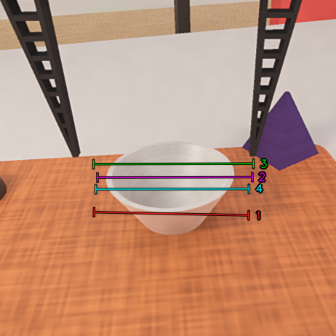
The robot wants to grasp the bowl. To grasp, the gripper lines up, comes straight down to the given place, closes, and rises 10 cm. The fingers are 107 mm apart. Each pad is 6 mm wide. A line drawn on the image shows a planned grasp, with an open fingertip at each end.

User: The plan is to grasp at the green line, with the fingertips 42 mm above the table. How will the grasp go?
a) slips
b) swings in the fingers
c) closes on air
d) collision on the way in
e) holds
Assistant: c
